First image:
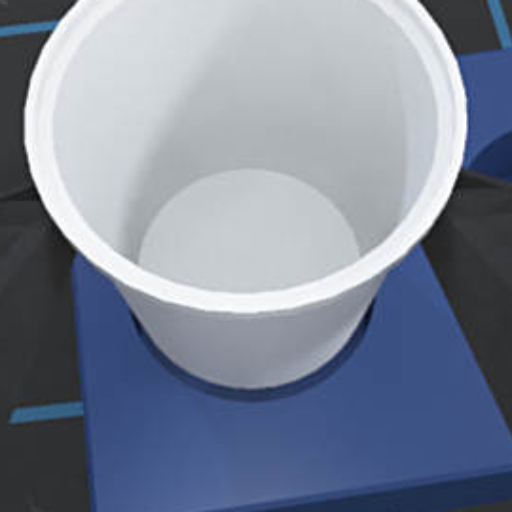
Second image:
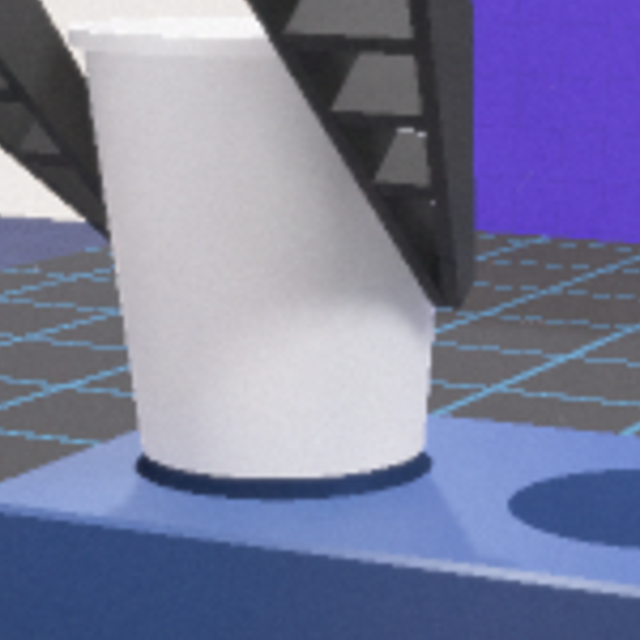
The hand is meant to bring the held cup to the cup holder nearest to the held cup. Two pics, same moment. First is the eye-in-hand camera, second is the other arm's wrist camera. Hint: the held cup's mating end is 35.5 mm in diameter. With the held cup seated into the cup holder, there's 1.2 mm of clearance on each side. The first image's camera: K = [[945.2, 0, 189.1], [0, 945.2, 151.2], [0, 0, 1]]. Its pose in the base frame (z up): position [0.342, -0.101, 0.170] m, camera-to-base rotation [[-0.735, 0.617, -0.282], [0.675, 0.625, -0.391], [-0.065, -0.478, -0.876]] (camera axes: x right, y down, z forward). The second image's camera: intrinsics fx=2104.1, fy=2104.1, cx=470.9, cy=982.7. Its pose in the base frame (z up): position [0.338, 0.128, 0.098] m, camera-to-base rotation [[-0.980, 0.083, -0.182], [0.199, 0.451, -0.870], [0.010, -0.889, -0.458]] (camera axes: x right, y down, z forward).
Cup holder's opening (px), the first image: (250, 277)
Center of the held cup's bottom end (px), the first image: (248, 270)
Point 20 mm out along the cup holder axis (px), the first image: (249, 223)
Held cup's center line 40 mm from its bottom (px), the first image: (243, 140)
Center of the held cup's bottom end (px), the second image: (283, 444)
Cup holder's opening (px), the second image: (284, 462)
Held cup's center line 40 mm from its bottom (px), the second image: (272, 103)
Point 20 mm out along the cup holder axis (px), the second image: (279, 299)
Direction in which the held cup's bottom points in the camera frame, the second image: [-0.01, 0.89, 0.46]
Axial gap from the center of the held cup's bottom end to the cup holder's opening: 2.2 mm
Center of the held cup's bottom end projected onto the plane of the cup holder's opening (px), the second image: (284, 462)
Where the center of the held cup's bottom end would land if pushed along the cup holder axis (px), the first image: (249, 276)

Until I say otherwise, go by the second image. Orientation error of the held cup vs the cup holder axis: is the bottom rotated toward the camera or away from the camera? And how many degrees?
Toward, 0.2 degrees
